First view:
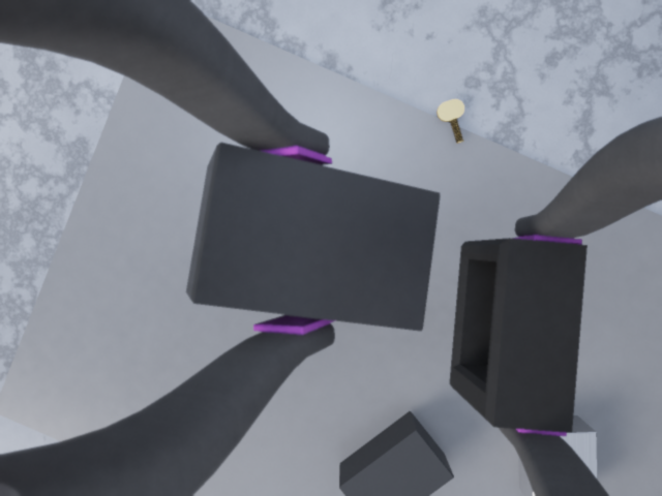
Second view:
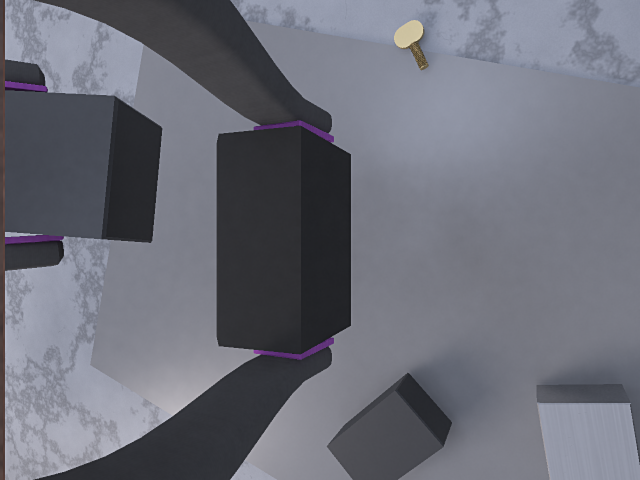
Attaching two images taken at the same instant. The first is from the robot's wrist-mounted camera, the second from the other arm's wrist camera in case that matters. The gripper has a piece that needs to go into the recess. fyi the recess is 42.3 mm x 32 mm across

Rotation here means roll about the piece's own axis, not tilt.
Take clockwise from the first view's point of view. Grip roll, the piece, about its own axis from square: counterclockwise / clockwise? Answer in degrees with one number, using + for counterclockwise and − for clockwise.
+1.8
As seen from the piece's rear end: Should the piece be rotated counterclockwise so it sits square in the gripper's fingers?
no
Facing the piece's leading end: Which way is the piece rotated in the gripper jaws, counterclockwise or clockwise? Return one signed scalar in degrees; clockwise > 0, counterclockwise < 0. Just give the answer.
+1.8
